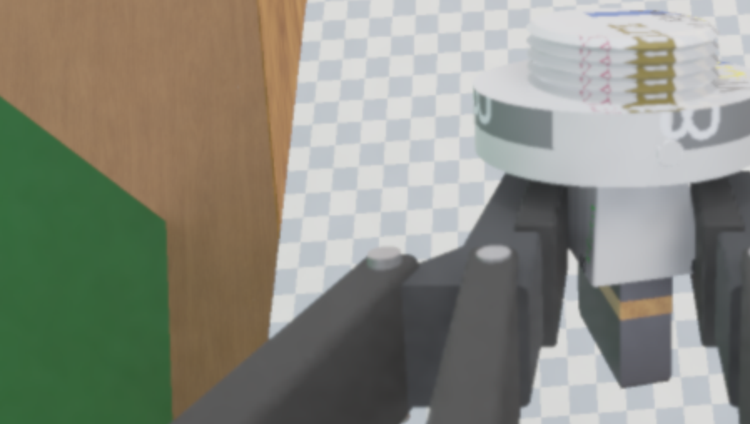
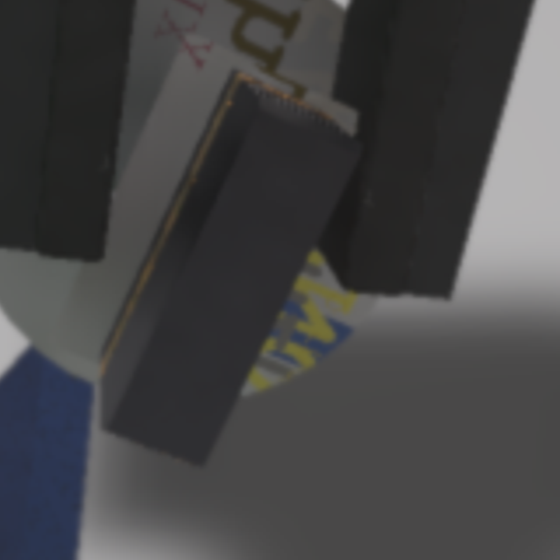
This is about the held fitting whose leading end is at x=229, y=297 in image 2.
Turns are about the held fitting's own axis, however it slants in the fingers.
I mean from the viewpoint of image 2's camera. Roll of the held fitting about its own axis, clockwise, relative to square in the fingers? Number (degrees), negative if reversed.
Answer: 17
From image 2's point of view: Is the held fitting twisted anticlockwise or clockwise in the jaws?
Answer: Clockwise
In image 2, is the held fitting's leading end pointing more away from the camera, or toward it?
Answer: Toward
